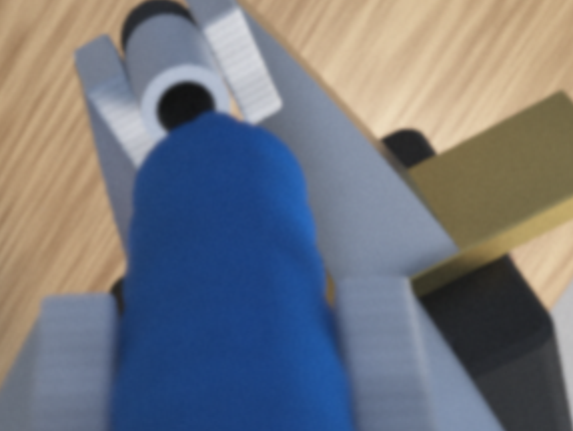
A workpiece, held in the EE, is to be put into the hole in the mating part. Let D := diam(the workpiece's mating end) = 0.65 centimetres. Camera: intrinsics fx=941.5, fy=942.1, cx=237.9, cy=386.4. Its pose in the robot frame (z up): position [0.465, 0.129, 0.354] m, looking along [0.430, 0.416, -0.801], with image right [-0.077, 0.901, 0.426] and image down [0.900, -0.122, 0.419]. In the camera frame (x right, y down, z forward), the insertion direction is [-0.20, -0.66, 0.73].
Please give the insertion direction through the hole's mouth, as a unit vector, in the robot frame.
[-0.26, 0.20, -0.94]
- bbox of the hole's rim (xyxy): [157, 81, 214, 136]
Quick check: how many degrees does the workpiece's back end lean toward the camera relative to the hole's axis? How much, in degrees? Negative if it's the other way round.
7
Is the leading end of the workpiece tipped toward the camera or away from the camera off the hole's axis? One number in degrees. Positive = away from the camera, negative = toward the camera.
7
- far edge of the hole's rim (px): (195, 134)
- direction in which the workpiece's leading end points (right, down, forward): [-0.04, -0.62, 0.78]
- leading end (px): (216, 138)
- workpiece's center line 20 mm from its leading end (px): (221, 228)
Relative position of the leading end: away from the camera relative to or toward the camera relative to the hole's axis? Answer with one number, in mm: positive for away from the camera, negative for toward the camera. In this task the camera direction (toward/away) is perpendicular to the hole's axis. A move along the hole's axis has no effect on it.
-1
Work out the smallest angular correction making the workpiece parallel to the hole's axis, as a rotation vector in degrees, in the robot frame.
[-9, 2, 3]
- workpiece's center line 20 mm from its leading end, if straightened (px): (256, 238)
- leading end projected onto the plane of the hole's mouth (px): (198, 93)
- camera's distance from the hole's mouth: 11.6 cm
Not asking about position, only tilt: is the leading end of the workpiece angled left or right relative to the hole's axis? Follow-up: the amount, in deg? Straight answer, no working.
8 degrees right
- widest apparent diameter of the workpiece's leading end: 60 px
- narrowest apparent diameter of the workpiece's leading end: 56 px
